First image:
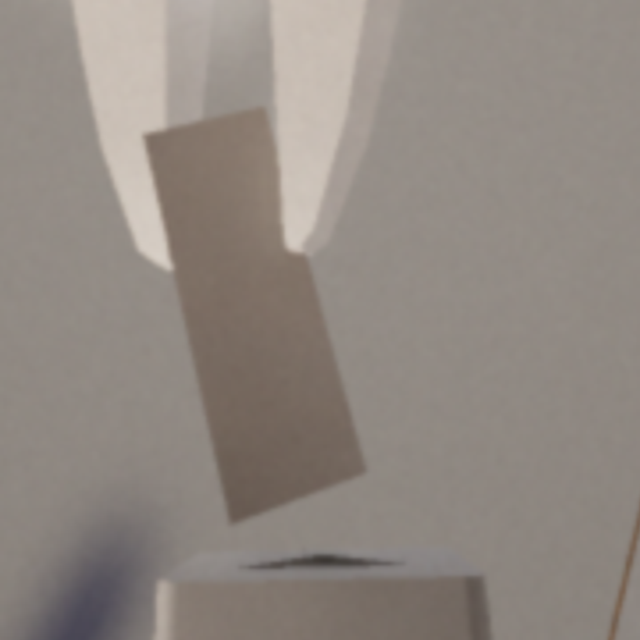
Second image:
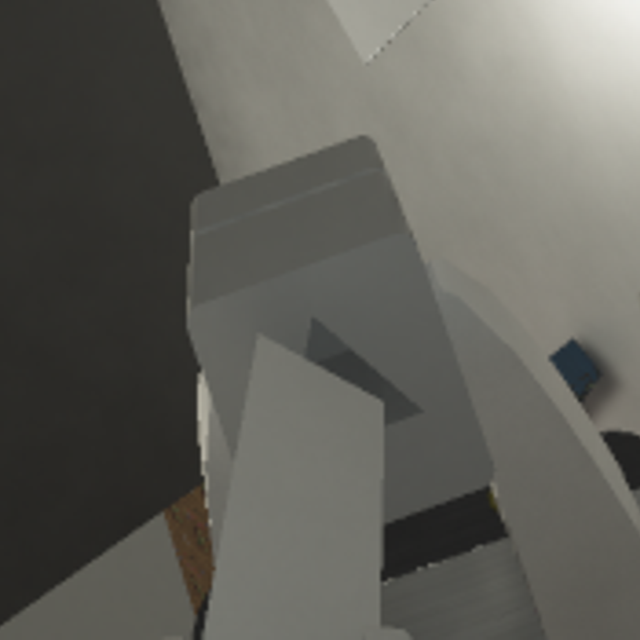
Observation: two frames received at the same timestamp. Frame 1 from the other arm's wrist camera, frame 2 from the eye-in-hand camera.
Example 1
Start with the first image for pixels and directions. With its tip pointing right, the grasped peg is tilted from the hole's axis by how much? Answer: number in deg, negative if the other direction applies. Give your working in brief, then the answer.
Tip at (290, 493)
30 mm back along its center line: (228, 243)
If it were straight, that would be at (286, 239)
The difference has a component of 56.7 px left
At about 7.38 px/mm, that's 56.7 / 7.38 = 7.7 mm
Its rear end leans asin(7.7 / 30) = 15° that way, so its tip points right
Answer: 15
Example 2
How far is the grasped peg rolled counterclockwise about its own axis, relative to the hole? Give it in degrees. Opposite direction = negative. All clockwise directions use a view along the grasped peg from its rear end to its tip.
15
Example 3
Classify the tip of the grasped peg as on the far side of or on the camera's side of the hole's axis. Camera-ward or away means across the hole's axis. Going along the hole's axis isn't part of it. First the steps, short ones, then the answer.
The first image: tip at (290, 493), hole at (322, 562)
The second image: tip at (303, 395), hole at (340, 396)
Let g be the gap along the axis, d the offset away from the first image's camera, and s the offset to the right in the first image
s ≈ -3.5 mm
In the first image it looks 6.9 mm out along the axis: 1.0 g + 0.08 d = 6.9
In the second image it looks -0.9 mm out along the axis: 0.57 g - 0.81 d - 0.14 s = -0.9
Solving: g = 6.4 mm, d = 6.2 mm
Answer: far side
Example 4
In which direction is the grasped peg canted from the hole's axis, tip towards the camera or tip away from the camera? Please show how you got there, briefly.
If it were straight, the grasped peg would be seen about 89° from end-on
It's seen about 81° from end-on
Its rear end leans 89 - 81 = 8° towards the camera, so its tip points away from the camera
Answer: away
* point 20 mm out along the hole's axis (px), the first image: (316, 365)
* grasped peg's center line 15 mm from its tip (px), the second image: (289, 517)
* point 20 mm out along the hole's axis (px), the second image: (364, 523)
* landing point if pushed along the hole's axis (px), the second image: (298, 361)
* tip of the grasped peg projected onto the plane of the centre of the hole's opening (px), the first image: (292, 558)
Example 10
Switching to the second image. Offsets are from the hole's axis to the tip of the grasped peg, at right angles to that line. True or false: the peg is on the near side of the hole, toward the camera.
True
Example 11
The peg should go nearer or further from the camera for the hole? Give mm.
Further, 5.4 mm.
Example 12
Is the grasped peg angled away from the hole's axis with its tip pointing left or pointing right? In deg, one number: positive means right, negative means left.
13
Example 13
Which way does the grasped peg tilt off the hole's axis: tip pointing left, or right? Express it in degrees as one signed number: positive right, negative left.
13
